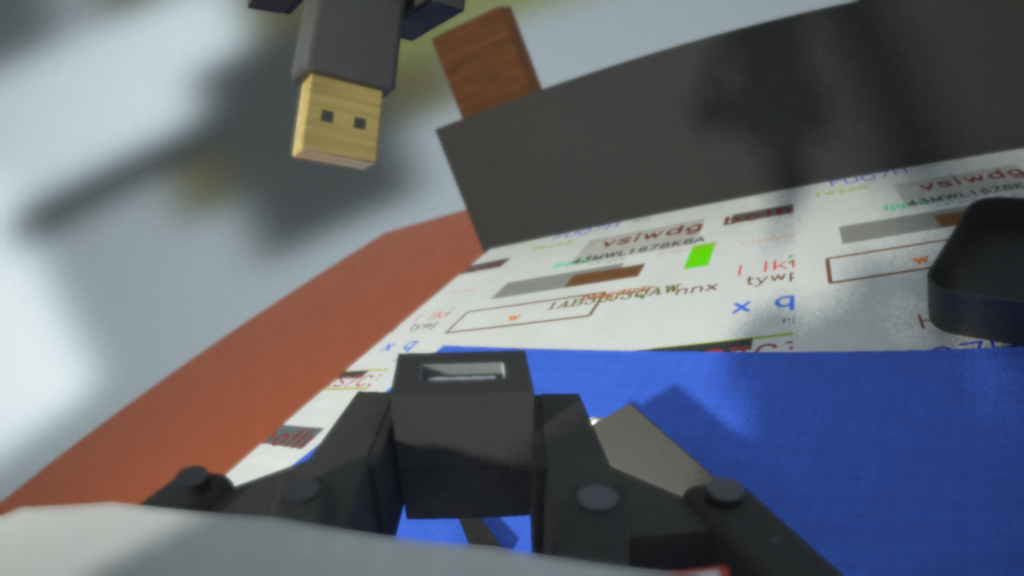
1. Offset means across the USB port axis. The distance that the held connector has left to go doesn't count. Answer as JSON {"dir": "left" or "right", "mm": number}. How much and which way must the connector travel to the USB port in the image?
{"dir": "right", "mm": 17}
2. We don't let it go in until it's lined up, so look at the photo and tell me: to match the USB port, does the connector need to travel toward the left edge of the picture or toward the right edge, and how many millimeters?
Toward the right edge, 17 mm
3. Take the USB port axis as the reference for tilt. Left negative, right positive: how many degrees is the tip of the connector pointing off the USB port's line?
-7°
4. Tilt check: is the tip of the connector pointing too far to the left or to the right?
left
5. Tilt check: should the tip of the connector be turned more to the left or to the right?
right
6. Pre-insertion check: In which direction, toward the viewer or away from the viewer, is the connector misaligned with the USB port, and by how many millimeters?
Away from the viewer, 14 mm
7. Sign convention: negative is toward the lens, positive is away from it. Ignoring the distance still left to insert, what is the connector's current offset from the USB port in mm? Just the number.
14
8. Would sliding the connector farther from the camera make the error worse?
Yes
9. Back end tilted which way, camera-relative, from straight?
Away from the camera.
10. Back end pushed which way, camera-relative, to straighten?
Toward the camera.
